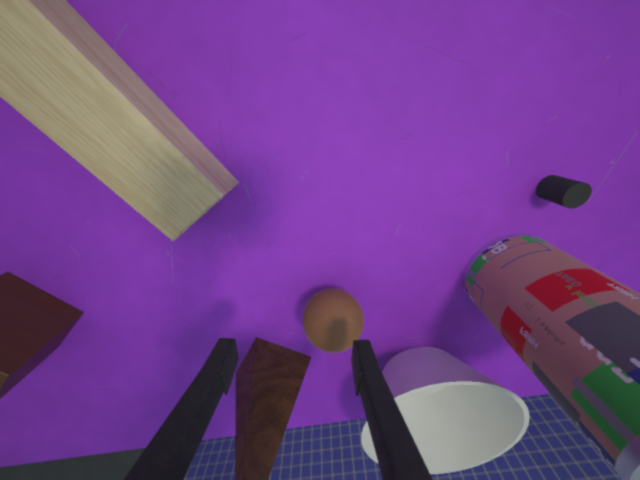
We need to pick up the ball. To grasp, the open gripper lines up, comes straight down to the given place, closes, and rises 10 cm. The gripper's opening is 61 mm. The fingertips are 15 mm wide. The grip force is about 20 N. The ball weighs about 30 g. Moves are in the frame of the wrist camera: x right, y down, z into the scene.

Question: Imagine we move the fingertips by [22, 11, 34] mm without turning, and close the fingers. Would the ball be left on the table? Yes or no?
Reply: Yes

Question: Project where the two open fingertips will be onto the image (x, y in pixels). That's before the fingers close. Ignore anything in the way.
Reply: [286, 342] and [377, 343]

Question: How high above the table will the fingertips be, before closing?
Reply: 45 mm

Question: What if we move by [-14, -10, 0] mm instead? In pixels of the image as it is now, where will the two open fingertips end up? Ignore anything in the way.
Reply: [212, 329] and [326, 330]

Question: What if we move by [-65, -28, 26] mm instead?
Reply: [148, 287] and [244, 288]

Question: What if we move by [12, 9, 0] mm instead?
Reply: [259, 365] and [374, 366]

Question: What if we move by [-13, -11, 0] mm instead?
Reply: [212, 328] and [326, 330]

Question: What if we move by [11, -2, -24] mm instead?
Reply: [244, 368] and [383, 369]

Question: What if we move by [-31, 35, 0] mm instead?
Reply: [178, 415] and [293, 416]

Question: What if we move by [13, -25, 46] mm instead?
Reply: [277, 286] and [362, 287]
